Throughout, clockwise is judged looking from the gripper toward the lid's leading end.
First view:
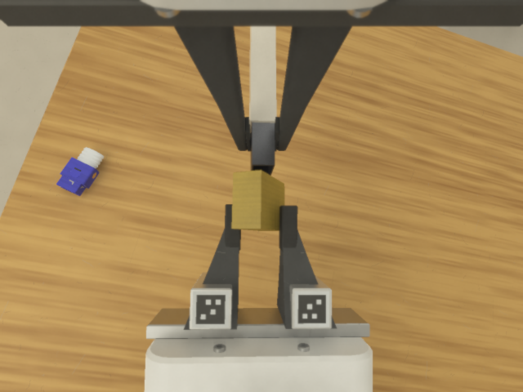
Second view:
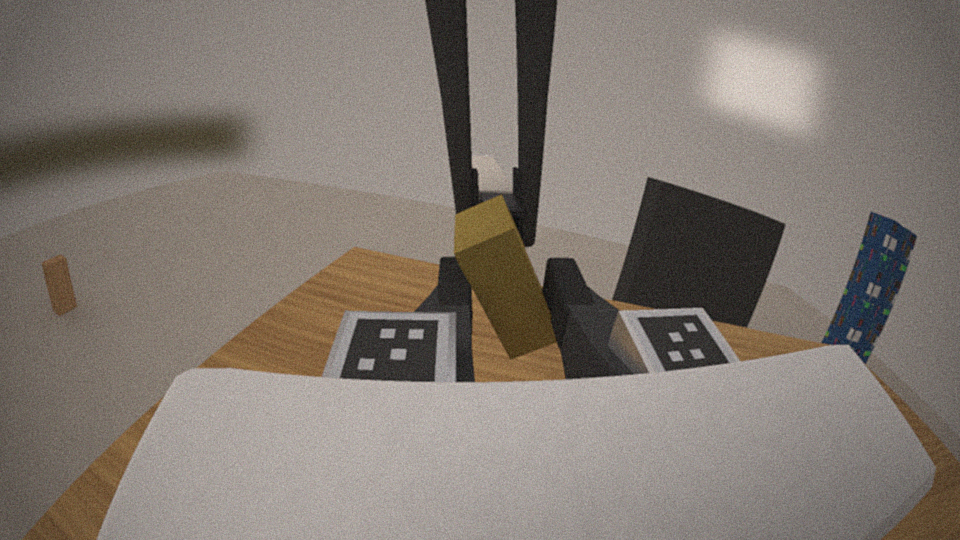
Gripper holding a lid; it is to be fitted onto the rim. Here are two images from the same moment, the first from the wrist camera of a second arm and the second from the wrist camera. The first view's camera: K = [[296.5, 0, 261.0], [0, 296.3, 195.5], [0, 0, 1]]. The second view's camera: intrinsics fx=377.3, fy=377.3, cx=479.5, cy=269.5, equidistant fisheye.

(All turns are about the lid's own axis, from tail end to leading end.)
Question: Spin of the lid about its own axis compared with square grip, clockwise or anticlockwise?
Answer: Anticlockwise
